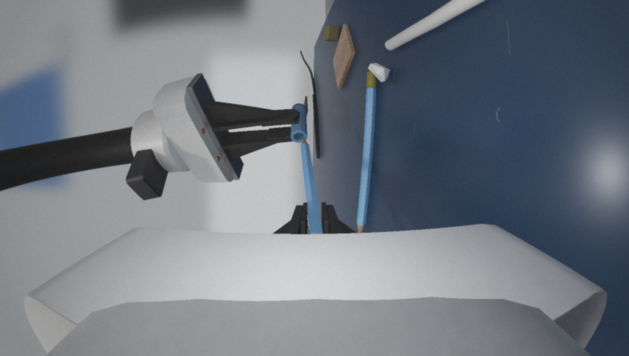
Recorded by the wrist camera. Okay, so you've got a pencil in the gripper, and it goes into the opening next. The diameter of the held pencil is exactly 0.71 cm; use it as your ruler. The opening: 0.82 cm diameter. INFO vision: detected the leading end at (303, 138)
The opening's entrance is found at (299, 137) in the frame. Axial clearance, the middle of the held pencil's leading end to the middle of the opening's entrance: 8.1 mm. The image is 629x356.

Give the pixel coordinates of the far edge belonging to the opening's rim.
(299, 140)

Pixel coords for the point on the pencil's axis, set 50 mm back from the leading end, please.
(309, 184)

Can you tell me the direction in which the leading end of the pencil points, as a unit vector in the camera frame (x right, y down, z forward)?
[-0.10, -0.67, 0.73]

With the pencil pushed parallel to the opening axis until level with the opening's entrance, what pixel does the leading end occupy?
(303, 131)

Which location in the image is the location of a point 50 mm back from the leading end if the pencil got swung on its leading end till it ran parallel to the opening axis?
(305, 193)

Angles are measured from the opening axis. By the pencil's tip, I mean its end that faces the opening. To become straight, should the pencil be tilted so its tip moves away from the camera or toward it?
It should be tilted so its tip moves toward the camera.

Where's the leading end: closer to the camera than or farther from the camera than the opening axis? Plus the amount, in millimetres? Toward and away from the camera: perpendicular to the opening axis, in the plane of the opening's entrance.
Closer, 6 mm

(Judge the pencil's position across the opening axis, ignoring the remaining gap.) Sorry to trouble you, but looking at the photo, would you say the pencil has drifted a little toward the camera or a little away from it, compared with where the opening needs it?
toward

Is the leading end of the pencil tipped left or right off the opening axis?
Left
